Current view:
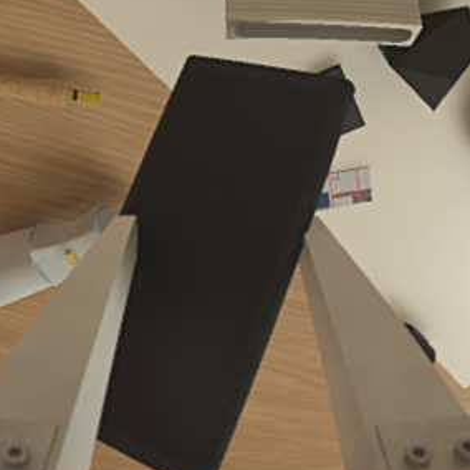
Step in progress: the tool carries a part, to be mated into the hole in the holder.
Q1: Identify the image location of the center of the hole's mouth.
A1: (324, 32)
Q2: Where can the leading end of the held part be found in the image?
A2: (267, 69)
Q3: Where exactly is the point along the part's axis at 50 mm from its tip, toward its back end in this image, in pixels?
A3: (208, 221)
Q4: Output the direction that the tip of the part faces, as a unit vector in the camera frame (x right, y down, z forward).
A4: [0.35, -0.91, 0.20]
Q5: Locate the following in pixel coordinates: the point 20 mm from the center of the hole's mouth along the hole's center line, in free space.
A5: (328, 89)
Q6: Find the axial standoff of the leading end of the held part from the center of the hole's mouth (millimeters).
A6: 13 mm
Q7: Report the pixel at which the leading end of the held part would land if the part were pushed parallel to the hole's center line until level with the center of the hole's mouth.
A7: (266, 33)
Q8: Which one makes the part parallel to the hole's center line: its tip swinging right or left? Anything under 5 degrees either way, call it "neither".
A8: left
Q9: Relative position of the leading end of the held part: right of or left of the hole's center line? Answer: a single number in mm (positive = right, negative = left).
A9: -18
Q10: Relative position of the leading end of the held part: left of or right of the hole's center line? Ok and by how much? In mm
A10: left, 18 mm
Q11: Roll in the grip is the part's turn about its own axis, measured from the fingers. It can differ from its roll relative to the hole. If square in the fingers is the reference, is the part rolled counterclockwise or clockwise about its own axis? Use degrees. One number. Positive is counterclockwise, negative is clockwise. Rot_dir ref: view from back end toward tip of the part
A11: 22
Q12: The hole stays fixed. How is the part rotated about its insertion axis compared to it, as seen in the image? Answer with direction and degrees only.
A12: counterclockwise 22 degrees
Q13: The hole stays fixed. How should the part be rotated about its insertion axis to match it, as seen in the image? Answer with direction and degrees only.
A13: clockwise 22 degrees
